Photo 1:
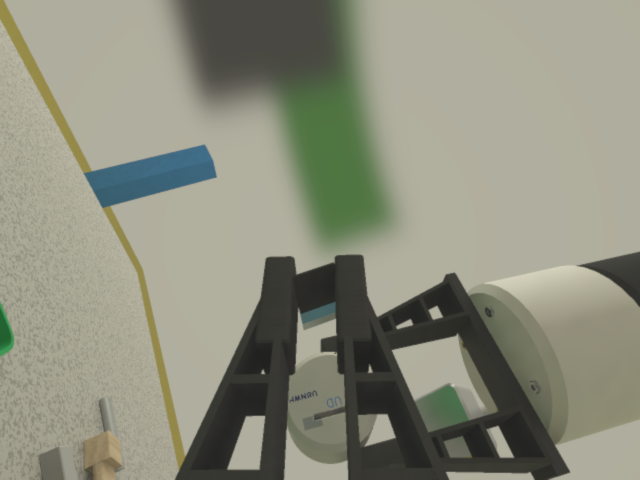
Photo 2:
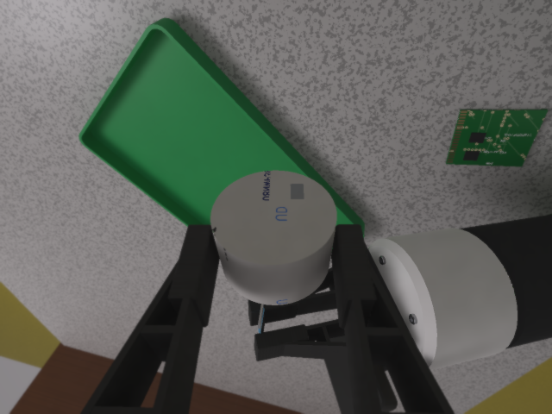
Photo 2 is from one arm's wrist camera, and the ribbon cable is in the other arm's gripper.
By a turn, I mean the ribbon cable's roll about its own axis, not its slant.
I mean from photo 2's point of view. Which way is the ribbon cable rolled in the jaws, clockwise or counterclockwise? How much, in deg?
clockwise, 20 degrees
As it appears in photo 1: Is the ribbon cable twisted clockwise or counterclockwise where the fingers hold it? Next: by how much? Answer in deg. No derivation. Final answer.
counterclockwise, 20 degrees
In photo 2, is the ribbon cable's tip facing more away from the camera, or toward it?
toward
